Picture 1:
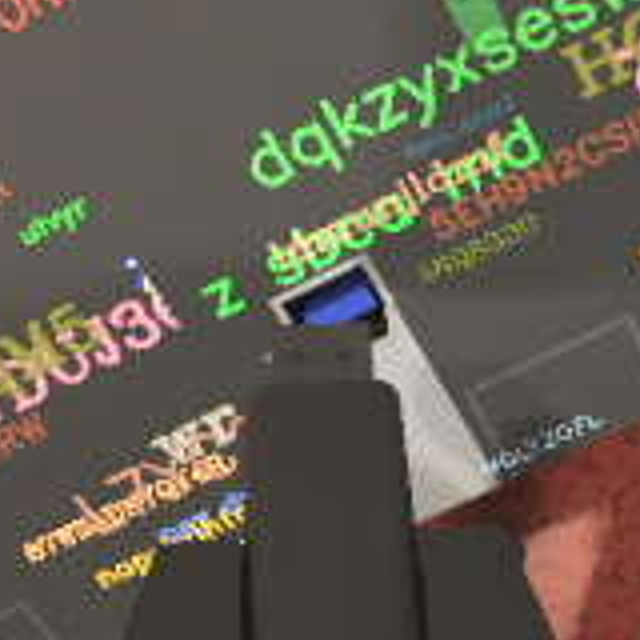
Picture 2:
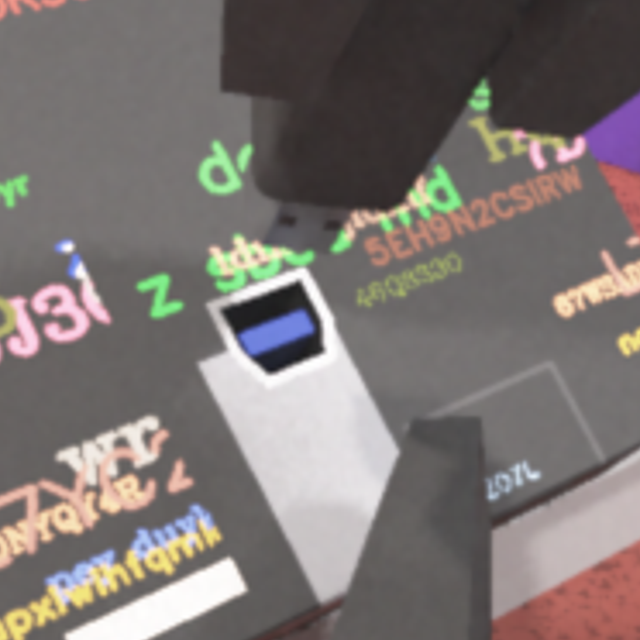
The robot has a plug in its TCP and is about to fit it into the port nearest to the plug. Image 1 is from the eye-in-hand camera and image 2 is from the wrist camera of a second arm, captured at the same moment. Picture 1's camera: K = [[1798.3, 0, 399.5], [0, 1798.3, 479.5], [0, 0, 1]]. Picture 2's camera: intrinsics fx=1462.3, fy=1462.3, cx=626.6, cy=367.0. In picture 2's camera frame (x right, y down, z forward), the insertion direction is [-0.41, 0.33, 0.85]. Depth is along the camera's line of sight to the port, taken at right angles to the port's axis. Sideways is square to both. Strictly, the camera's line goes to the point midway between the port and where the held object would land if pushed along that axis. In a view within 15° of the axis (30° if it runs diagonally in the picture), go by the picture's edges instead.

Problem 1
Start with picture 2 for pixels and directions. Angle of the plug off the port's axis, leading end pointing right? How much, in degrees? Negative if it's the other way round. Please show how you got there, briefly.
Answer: Leading end at [294, 211]
30 mm back along its center line: [393, 14]
If it were straight, that would be at [393, 14]
The difference has a component of 0.0 px left
At about 16.04 px/mm, that's 0.0 / 16.04 = 0.0 mm
Its rear end leans asin(0.0 / 30) = 0° that way
=> 0

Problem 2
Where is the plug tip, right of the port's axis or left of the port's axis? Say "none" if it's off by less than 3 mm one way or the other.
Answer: left

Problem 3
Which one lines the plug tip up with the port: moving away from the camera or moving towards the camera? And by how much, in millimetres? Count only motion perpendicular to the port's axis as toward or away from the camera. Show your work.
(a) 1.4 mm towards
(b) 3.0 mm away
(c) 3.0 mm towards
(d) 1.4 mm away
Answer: Picture 2: leading end at [294, 211], port at [279, 329]
Picture 1: leading end at [321, 361], port at [340, 316]
Let g be the gap along the axis, d the offset away from picture 2's camera, and s the offset to the right in picture 2
s ≈ -3.6 mm
In picture 2 it looks 9.0 mm out along the axis: 0.41 g + 0.91 d + 0.03 s = 9.0
In picture 1 it looks 3.6 mm out along the axis: 0.48 g - 0.78 d + 0.4 s = 3.6
Solving: g = 15.5 mm, d = 3.0 mm
=> c

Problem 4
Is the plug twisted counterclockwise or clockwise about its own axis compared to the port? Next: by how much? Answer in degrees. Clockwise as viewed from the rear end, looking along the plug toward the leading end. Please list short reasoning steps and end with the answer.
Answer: Across its leading end, its midline runs from [244, 206] to [342, 216]
Matched to the port, that would run from [249, 226] to [337, 196]
So it's rolled about 26° clockwise
=> 26° clockwise

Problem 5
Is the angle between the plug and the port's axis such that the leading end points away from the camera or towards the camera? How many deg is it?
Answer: 0°

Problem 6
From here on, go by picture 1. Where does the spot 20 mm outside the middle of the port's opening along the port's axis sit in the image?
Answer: [349, 434]

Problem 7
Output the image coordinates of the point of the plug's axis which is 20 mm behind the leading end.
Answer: [328, 498]

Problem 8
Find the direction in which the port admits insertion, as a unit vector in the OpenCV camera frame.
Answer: [-0.06, -0.55, 0.83]

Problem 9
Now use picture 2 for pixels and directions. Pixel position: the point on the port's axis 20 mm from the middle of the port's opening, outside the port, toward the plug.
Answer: [331, 239]

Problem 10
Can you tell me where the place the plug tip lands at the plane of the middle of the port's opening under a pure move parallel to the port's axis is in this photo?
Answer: [257, 283]

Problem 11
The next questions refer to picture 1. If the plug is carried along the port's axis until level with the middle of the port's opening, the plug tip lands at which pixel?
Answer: [317, 274]

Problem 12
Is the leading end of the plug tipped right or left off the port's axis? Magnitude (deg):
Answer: 0°

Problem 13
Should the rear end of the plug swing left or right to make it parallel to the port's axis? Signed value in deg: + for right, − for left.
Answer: 0

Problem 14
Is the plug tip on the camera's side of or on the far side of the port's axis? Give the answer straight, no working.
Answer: camera's side

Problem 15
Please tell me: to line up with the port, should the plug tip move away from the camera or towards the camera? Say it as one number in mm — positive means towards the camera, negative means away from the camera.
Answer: -4.4
